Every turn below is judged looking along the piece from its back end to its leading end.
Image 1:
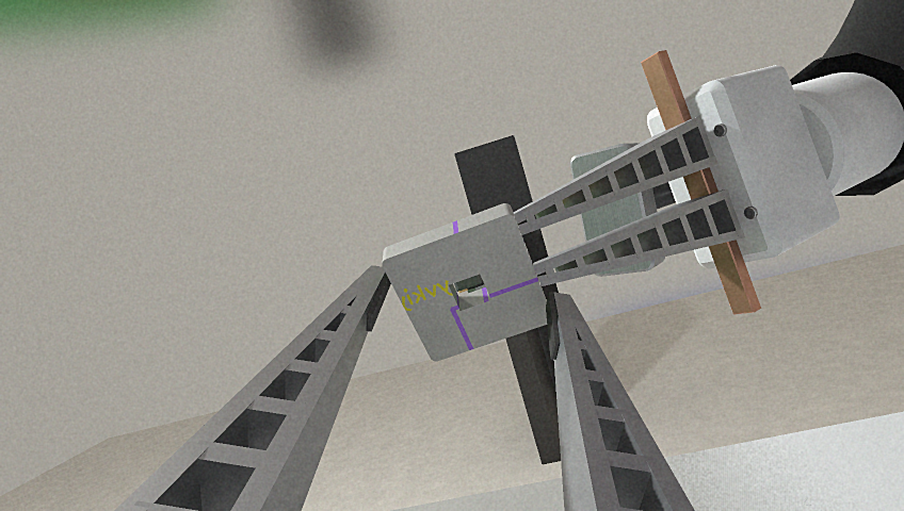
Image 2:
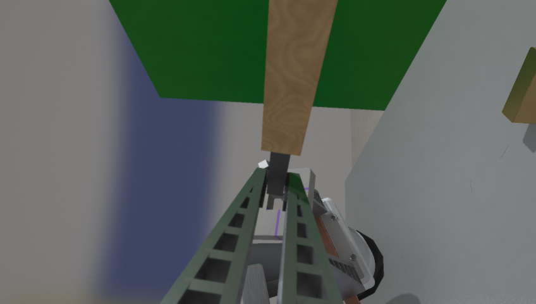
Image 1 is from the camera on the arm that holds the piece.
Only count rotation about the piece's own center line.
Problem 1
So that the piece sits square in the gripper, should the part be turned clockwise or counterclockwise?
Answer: Clockwise
